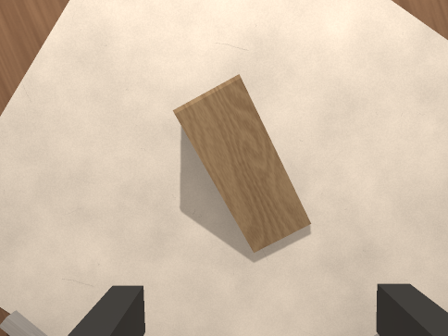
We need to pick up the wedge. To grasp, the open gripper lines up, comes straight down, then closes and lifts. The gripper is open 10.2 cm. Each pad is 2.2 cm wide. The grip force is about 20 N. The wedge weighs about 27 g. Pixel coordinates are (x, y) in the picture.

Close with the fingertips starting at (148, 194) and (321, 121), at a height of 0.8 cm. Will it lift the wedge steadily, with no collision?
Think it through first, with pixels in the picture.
Way in: clear.
The fingers overlap it by 1.1 cm from their tips.
Width at the pads: 3.7 cm
Once gripped, the pads press on it head-on.
Weight: about 27 g
Center of mass: (236, 151), 0.3 cm horizontally from the middle of where it's gripped
The pads can hold that.
Answer: Yes
